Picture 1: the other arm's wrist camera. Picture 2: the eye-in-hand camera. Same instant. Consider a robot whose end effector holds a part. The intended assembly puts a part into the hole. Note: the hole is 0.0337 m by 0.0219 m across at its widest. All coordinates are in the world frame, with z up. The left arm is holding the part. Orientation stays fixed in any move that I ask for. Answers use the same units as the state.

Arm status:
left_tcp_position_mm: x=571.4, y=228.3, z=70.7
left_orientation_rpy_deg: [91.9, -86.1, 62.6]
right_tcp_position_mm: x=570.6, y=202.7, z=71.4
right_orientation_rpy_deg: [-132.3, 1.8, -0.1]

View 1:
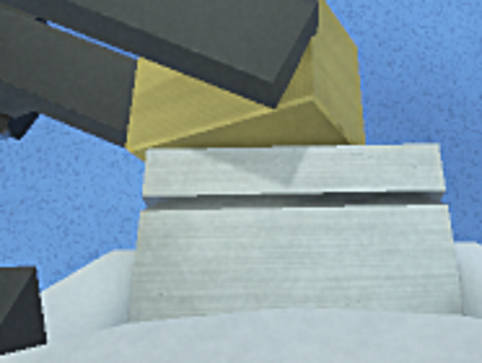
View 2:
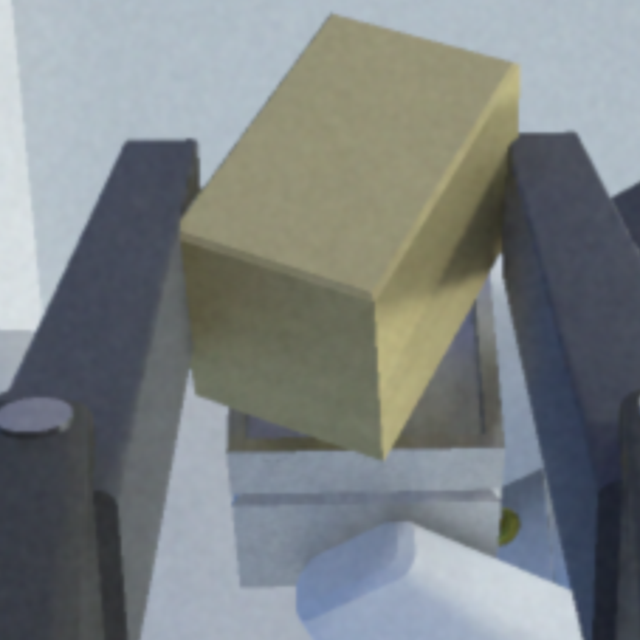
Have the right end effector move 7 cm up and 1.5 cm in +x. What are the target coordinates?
x=585.6, y=202.7, z=141.4
